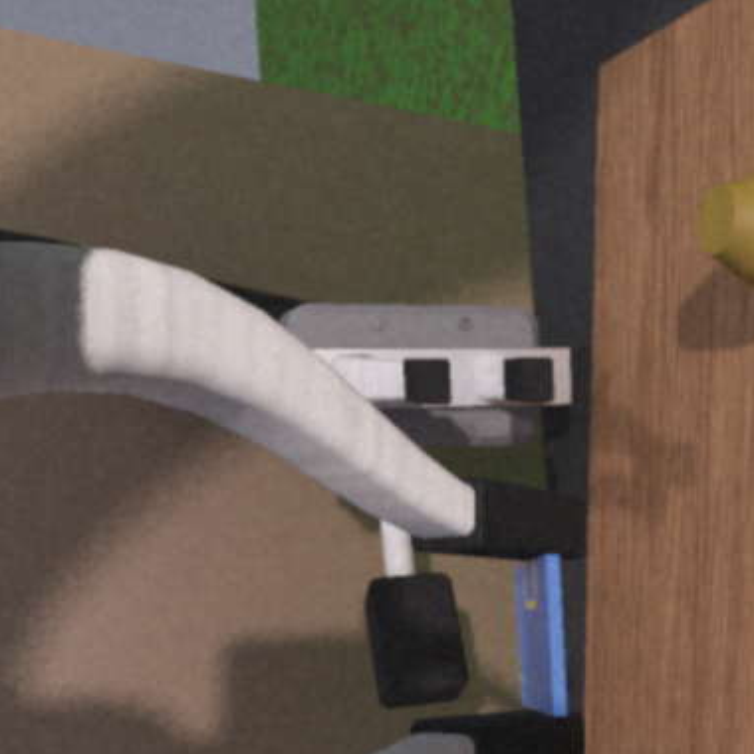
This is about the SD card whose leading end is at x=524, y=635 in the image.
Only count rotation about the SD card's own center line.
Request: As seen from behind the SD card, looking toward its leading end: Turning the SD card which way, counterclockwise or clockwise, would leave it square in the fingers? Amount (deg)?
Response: Clockwise, 2.8°
